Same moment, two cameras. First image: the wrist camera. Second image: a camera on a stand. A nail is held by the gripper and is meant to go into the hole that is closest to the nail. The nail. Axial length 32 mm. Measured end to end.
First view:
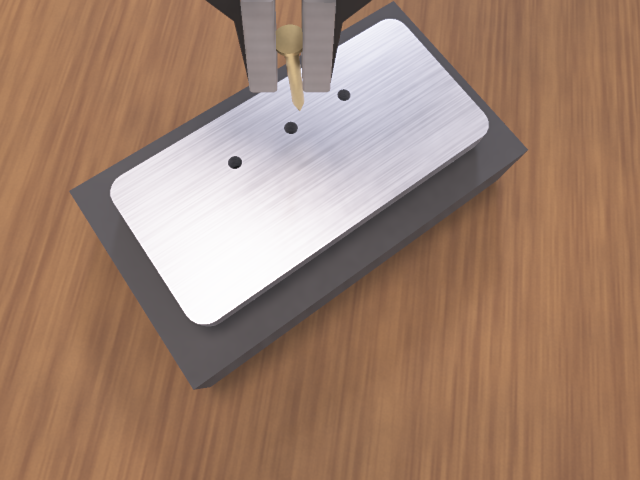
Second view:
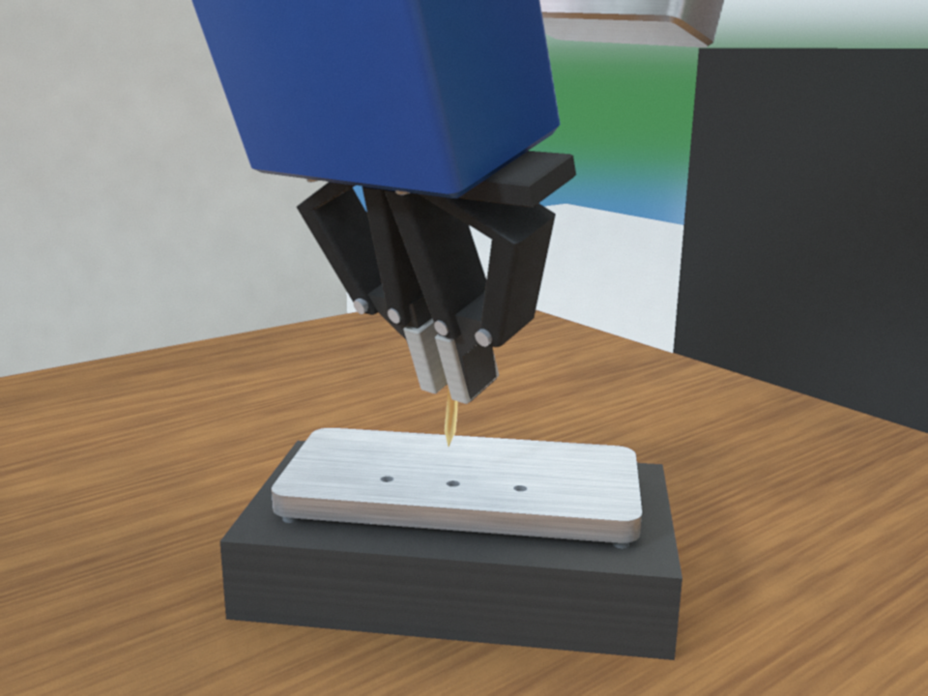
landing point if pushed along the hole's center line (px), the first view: (299, 130)
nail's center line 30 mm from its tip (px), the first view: (290, 44)
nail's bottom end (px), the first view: (299, 110)
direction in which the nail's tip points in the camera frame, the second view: [-0.09, 0.94, 0.33]

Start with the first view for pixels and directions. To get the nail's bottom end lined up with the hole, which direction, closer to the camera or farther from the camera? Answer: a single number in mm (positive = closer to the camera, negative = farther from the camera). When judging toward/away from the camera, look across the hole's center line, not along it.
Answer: -0.8

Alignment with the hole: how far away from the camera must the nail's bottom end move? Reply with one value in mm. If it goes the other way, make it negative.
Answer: 0.8
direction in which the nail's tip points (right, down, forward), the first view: [0.03, 0.24, 0.97]

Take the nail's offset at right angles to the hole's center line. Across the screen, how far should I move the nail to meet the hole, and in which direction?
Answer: 2.8 mm to the left
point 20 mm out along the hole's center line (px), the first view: (289, 91)
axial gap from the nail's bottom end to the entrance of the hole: 11.6 mm
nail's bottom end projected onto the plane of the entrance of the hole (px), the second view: (448, 480)
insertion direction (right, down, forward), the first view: [-0.04, 0.27, 0.96]
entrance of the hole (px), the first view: (290, 127)

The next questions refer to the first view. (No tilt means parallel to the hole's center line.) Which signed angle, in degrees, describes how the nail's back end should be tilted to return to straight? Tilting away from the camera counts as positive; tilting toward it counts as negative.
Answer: +2°

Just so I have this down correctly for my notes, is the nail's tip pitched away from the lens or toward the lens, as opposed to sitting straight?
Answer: Away
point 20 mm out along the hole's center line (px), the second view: (453, 424)
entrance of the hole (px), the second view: (453, 483)
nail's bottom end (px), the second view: (448, 446)

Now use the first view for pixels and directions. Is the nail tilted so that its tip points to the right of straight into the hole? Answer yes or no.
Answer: yes

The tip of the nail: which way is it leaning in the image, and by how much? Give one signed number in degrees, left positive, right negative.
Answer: -4°
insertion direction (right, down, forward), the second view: [-0.01, 0.95, 0.31]

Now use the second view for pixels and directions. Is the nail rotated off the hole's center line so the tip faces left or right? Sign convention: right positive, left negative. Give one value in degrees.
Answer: -4
